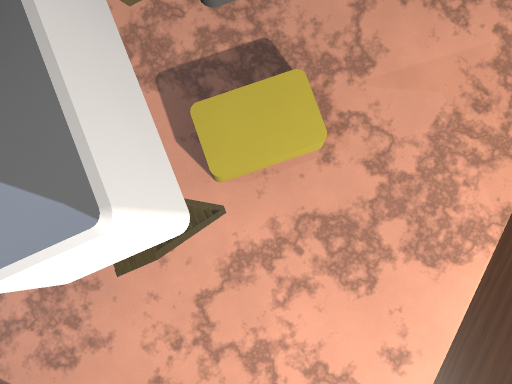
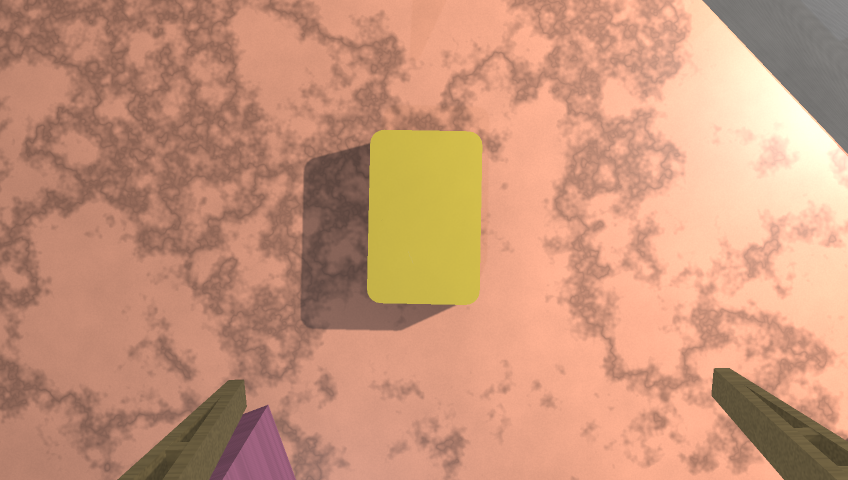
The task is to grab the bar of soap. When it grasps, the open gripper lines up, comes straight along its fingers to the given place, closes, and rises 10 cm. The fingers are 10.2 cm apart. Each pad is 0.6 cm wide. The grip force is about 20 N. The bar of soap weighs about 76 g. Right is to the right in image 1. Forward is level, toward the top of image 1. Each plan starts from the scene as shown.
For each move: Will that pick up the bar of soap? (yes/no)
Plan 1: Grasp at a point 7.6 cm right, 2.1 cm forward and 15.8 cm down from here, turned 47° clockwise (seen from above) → no
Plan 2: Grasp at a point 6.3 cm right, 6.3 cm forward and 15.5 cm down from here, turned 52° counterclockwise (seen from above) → no
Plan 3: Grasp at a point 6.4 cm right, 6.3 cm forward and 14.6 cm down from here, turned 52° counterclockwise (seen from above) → no
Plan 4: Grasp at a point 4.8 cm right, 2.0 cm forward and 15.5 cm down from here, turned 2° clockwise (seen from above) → yes
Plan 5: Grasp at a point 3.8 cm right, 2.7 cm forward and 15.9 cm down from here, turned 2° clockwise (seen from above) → yes
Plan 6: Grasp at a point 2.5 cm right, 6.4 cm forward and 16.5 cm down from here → no
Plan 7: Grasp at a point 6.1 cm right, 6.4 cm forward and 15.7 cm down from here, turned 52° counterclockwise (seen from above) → no
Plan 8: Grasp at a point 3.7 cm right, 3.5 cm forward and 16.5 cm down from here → yes
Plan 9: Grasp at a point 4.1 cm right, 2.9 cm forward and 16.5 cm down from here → yes
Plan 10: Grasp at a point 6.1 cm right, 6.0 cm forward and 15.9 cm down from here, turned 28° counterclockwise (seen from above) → no
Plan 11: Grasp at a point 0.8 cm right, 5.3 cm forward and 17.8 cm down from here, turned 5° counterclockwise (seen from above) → no
